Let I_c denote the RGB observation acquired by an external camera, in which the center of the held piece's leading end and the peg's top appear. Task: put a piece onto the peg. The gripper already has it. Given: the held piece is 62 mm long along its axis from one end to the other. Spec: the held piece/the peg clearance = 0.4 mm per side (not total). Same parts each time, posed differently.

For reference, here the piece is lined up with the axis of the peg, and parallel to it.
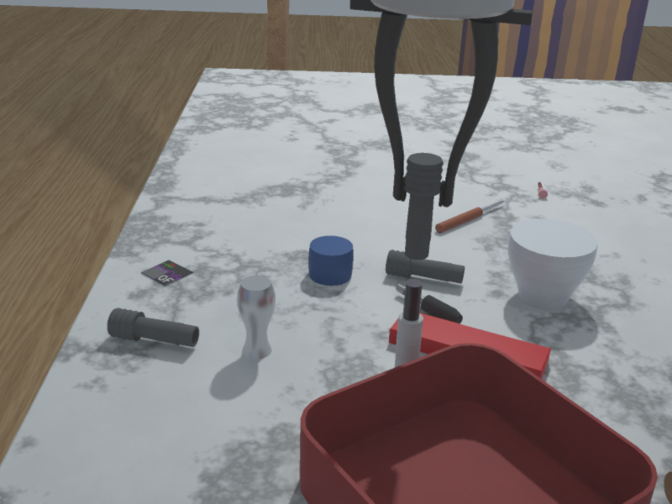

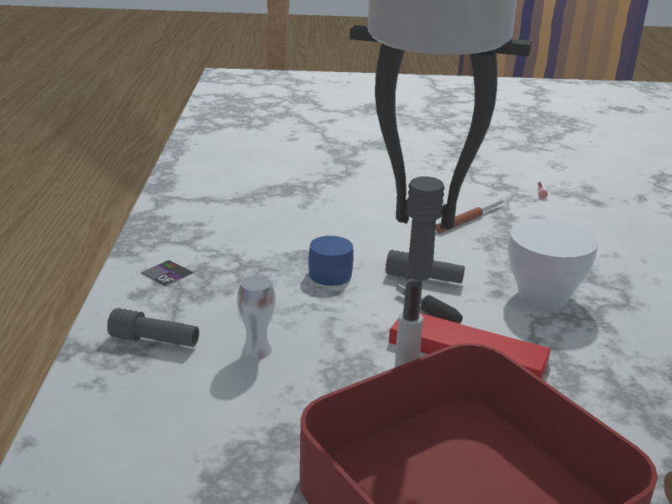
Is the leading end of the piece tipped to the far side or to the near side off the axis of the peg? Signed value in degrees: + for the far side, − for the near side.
3
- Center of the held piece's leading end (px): (419, 274)
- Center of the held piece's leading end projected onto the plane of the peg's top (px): (419, 282)
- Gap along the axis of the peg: 6 mm

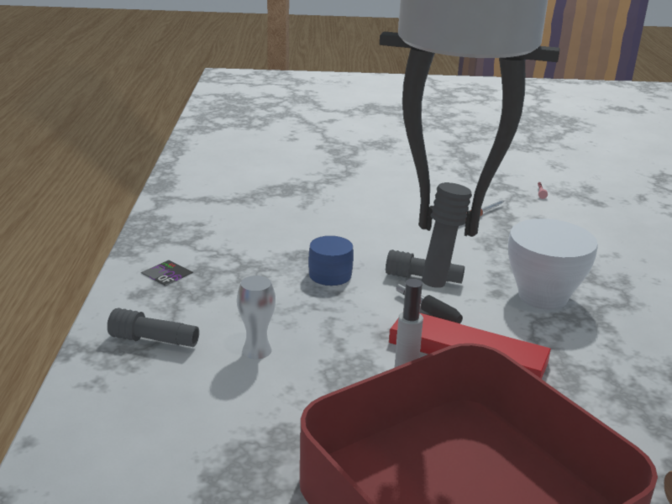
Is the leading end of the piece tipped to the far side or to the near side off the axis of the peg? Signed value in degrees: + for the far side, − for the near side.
-4
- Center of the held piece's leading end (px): (433, 282)
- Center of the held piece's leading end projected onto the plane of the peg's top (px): (433, 285)
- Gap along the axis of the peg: 2 mm

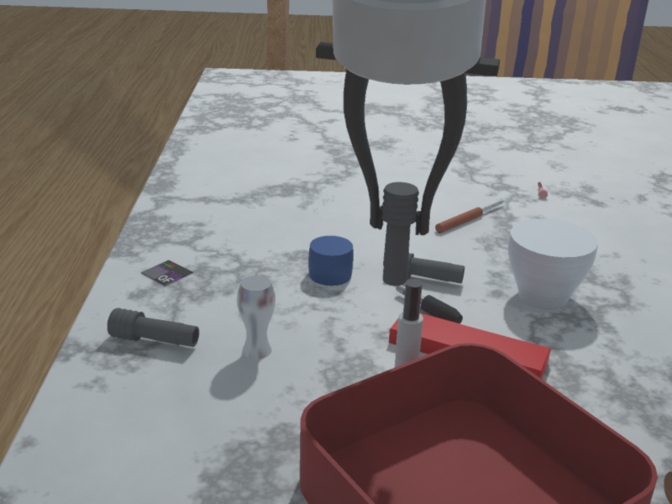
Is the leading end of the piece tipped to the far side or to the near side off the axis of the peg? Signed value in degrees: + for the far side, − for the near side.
0
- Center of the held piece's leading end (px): (394, 280)
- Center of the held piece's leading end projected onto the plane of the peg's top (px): (394, 280)
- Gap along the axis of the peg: 0 mm
